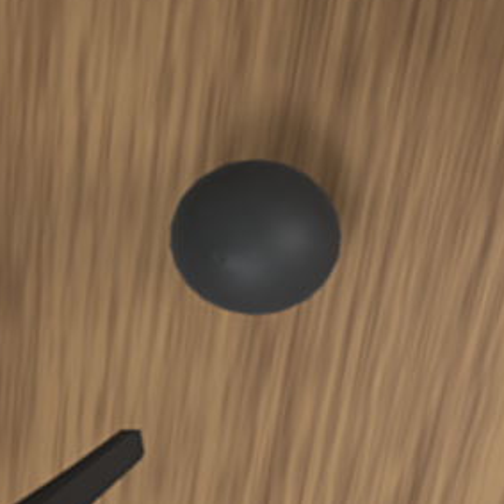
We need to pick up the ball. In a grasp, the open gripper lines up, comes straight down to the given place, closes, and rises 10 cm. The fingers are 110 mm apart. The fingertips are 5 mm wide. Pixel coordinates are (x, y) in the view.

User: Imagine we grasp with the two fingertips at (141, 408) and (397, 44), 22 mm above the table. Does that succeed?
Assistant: Yes.
